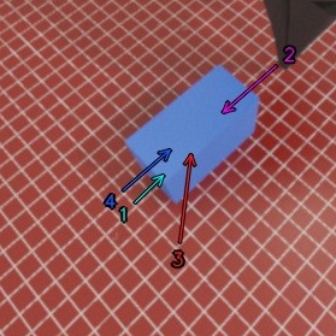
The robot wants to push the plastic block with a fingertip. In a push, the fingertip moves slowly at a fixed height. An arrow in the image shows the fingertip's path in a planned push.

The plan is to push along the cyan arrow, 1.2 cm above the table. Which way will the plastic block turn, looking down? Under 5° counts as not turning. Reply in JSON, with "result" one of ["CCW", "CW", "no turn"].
{"result": "no turn"}
